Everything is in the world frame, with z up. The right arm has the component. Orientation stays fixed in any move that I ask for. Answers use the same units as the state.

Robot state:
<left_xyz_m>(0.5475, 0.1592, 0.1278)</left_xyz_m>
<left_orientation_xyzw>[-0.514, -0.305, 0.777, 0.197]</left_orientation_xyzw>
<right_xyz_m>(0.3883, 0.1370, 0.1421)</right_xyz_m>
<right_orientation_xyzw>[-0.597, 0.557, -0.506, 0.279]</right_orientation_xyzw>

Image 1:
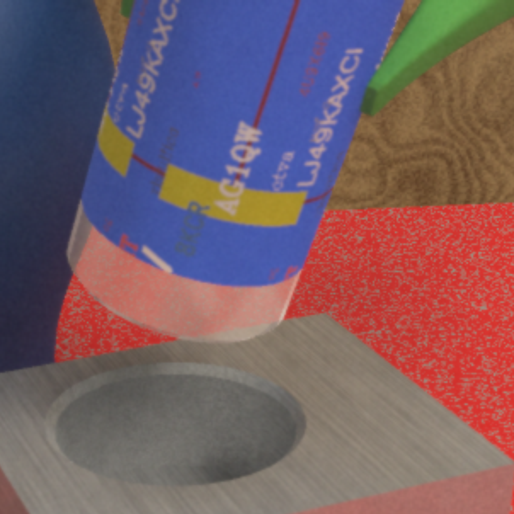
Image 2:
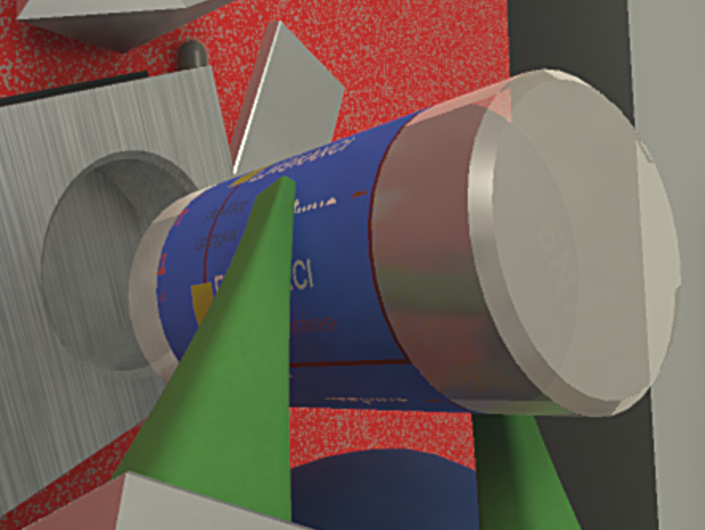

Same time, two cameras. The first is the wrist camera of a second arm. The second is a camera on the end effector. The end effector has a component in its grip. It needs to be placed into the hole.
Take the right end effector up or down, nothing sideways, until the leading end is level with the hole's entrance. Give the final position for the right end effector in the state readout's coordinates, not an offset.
(0.3883, 0.1370, 0.1141)
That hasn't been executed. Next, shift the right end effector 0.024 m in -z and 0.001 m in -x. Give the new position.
(0.3873, 0.1370, 0.1181)
